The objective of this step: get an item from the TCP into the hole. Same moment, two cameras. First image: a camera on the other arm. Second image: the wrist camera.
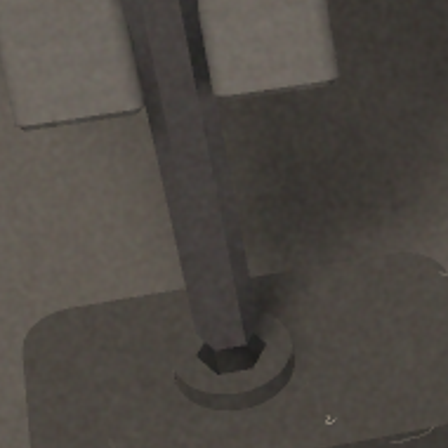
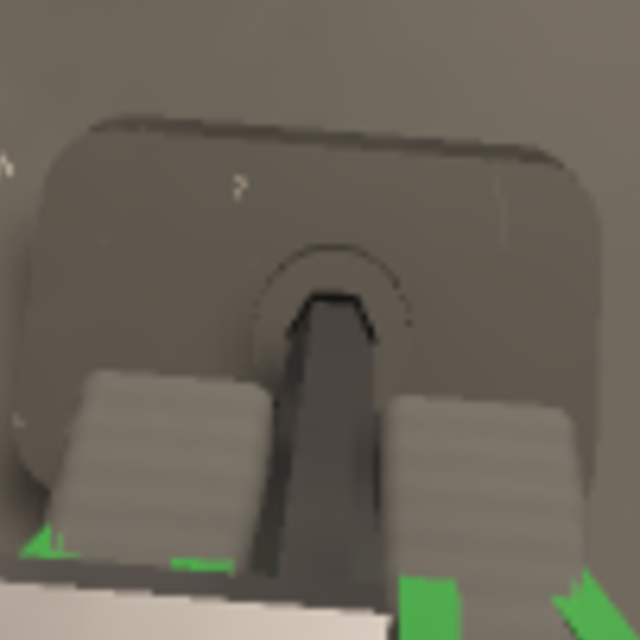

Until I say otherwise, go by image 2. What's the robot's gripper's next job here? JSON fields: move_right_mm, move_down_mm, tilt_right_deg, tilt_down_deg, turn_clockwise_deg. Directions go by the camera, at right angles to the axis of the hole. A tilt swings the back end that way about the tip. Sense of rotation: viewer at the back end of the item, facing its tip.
{"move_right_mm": 0.0, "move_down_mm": 0.3, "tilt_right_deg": 0, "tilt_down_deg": 0, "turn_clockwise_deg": 0}
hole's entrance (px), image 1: (231, 350)
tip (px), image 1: (227, 331)
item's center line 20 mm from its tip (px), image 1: (192, 158)
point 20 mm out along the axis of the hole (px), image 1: (197, 181)
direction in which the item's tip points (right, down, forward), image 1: [-0.04, 0.67, 0.75]
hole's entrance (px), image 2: (331, 337)
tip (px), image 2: (330, 342)
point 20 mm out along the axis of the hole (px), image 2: (325, 420)
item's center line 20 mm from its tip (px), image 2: (324, 429)
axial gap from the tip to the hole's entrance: 2.7 mm
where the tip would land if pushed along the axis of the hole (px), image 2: (331, 332)
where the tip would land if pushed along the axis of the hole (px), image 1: (232, 352)
